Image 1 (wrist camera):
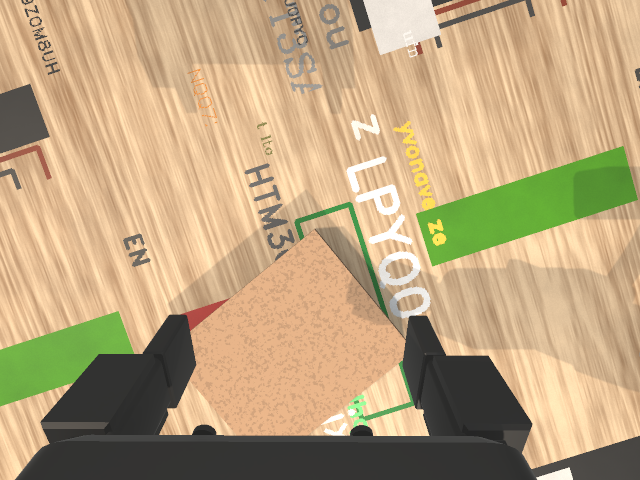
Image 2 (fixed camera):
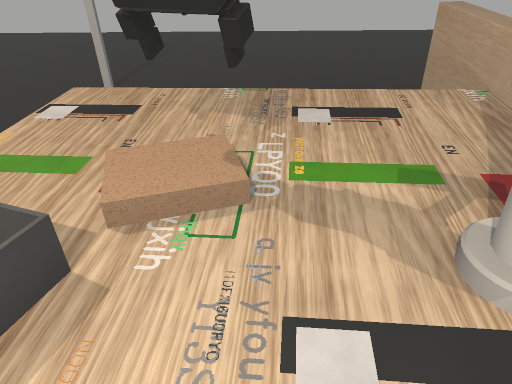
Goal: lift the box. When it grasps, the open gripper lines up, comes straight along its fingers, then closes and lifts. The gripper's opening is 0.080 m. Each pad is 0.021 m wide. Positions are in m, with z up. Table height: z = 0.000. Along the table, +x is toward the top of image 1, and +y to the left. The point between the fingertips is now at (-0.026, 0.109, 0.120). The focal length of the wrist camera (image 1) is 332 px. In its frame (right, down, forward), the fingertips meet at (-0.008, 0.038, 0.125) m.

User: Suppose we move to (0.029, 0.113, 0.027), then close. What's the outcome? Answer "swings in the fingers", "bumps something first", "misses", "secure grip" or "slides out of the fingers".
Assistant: misses

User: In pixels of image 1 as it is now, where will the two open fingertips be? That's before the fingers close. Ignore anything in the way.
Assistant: (239, 204) and (364, 204)

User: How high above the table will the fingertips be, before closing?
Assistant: 0.027 m

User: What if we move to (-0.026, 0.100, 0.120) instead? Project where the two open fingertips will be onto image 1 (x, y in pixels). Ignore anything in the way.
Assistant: (217, 340) and (429, 341)

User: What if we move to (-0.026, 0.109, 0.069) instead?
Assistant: (229, 306) and (380, 306)
